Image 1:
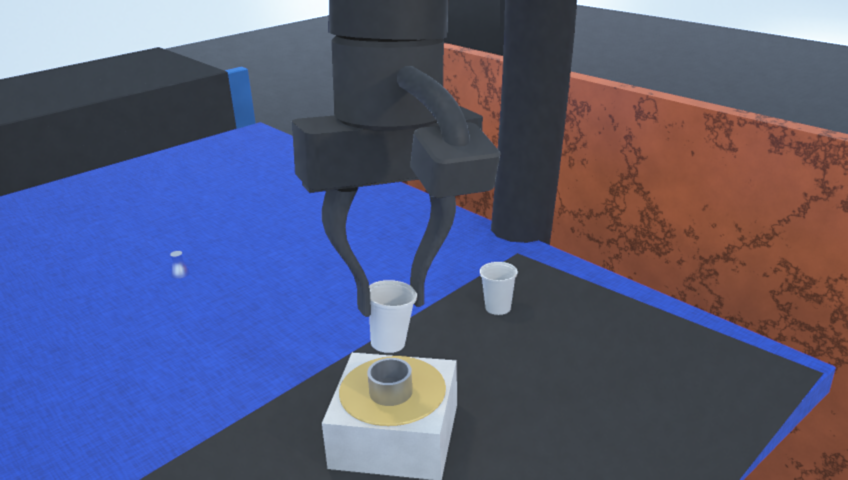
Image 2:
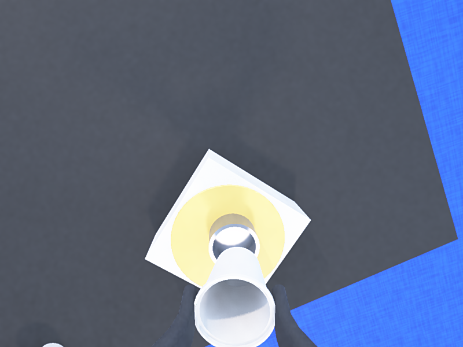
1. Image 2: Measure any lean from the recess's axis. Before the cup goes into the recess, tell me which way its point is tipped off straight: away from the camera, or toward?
Away
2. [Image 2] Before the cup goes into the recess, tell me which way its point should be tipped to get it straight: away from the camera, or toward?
Toward
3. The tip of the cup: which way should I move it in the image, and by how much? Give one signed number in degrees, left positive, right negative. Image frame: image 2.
6°
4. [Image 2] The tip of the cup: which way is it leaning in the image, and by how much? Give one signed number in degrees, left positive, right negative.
-6°
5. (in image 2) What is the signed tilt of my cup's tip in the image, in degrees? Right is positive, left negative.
6°
